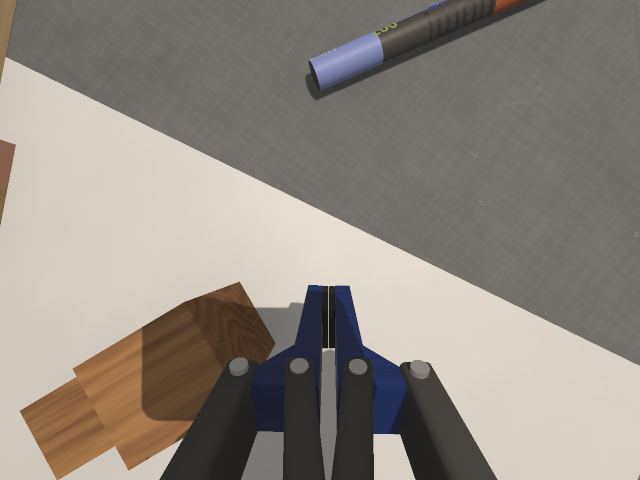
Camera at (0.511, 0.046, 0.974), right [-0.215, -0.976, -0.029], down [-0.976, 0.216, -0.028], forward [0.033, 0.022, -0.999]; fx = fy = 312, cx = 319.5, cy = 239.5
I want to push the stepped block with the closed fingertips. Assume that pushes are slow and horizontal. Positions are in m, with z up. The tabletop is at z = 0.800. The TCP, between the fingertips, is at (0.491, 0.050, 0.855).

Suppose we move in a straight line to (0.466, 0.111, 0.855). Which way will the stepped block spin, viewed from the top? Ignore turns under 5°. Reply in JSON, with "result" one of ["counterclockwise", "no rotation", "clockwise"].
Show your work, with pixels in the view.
The push goes from (328, 304) to (186, 401).
In the view, it goes mostly left.
The center of mass is at (169, 368). Projected to the push's height, it's at (130, 397).
The push's line passes below the center of mass.
Pushing left, below the center of mass, turns it clockwise.
Answer: {"result": "clockwise"}

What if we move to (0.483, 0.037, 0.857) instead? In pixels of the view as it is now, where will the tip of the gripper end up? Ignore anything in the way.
(368, 317)

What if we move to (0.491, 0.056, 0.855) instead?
(314, 307)

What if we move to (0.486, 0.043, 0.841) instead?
(348, 305)

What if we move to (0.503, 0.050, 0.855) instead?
(321, 272)

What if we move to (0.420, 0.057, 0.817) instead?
(346, 434)

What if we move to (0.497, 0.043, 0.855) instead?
(344, 284)

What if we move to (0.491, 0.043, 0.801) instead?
(341, 283)

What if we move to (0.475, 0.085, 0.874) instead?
(232, 387)
